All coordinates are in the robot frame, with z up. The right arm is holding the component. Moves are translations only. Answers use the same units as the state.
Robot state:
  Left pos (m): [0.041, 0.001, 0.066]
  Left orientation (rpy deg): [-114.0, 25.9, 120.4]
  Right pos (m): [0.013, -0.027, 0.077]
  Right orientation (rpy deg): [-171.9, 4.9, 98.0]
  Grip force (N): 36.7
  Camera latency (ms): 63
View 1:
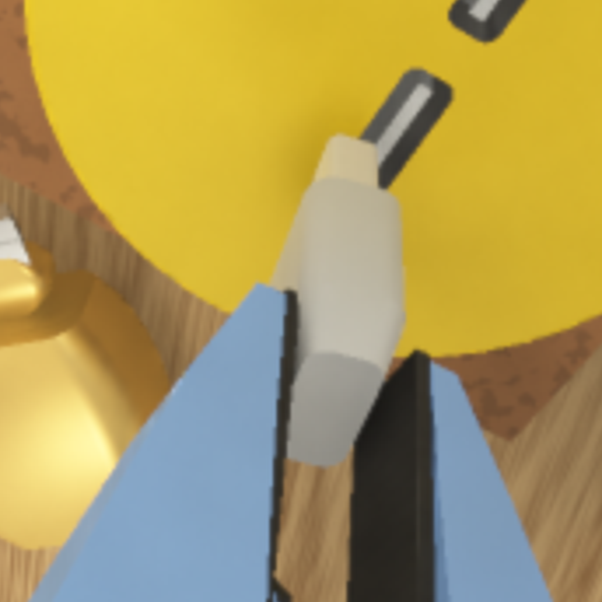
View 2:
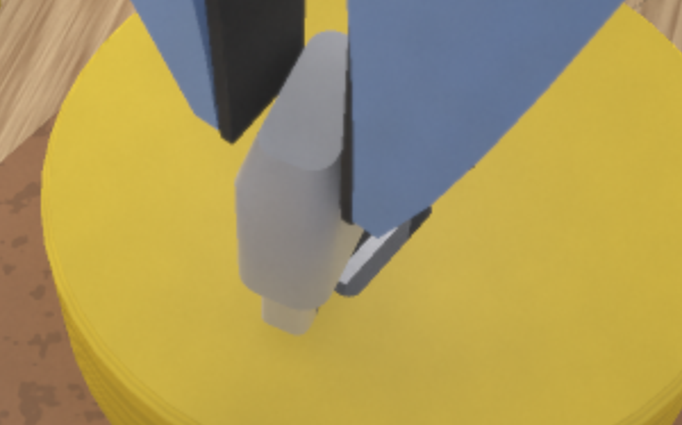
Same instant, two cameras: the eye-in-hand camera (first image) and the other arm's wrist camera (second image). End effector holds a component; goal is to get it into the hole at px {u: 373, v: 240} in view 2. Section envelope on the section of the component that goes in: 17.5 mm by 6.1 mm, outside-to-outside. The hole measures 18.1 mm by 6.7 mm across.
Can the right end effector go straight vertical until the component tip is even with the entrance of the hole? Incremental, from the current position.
[0.000, 0.000, -0.002]
